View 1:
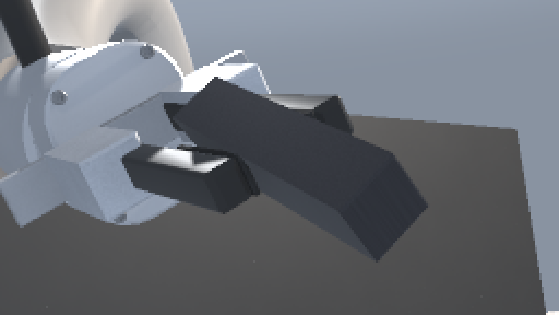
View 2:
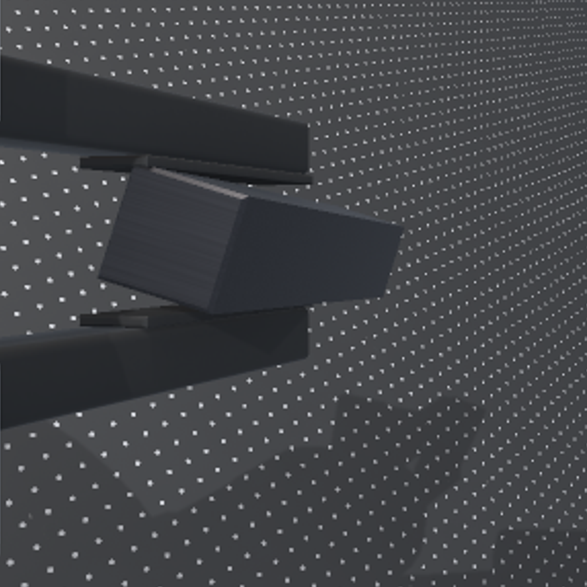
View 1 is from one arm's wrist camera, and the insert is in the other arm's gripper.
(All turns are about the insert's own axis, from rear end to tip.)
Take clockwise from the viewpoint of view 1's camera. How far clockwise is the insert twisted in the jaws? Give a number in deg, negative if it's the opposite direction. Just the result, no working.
-16.8
